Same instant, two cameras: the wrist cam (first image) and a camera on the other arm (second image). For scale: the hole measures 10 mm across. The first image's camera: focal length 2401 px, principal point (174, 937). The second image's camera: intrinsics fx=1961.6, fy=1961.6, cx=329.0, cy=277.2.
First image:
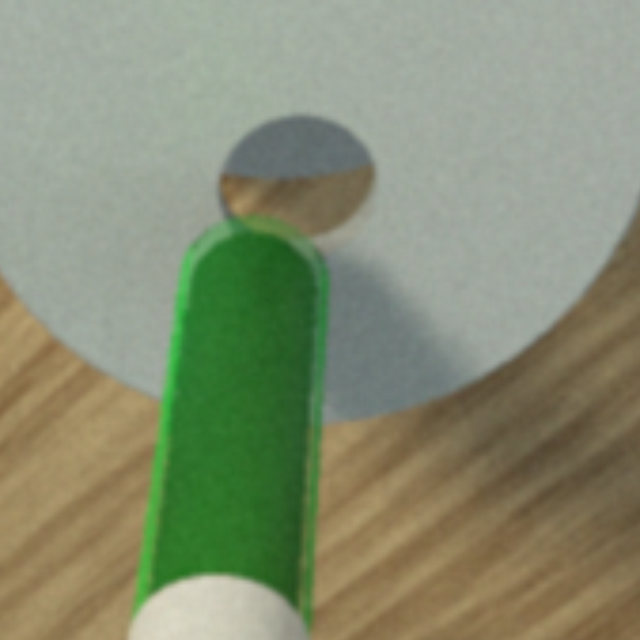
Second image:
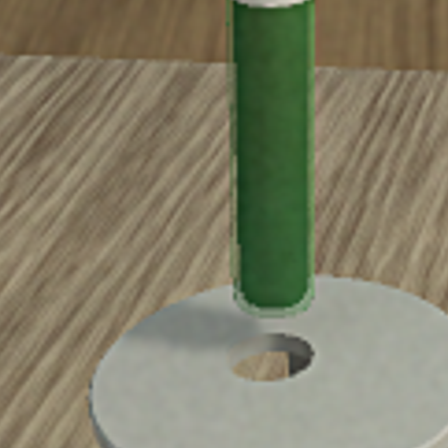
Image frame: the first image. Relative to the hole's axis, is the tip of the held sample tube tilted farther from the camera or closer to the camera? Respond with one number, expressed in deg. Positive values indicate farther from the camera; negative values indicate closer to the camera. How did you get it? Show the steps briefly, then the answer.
If it were straight, the held sample tube would be seen about 31° from end-on
It's seen about 30° from end-on
Its back end leans 31 - 30 = 1° closer to the camera, so its tip points farther from the camera
So: 1

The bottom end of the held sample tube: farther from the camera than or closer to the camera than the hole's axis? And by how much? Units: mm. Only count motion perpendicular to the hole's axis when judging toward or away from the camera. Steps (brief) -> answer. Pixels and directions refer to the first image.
The first image: tip at (254, 276), hole at (298, 189)
The second image: tip at (273, 300), hole at (269, 356)
Let g be the gap along the axis, d the offset away from the first image's camera, and s the offset to the right in the first image
s ≈ -3.0 mm
In the first image it looks 5.0 mm out along the axis: 0.49 g + 0.87 d + 0.02 s = 5.0
In the second image it looks 6.4 mm out along the axis: 0.85 g + 0.46 d - 0.27 s = 6.4
Solving: g = 4.9 mm, d = 3.0 mm
So: 3.0 mm farther
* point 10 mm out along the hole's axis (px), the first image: (304, 274)
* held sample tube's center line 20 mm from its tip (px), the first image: (237, 458)
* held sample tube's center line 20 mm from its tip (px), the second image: (272, 140)
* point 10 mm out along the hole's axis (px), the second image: (262, 280)
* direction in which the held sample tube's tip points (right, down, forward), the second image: [-0.01, 0.87, 0.49]
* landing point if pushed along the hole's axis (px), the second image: (277, 337)
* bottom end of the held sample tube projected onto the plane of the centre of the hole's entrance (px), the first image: (252, 235)
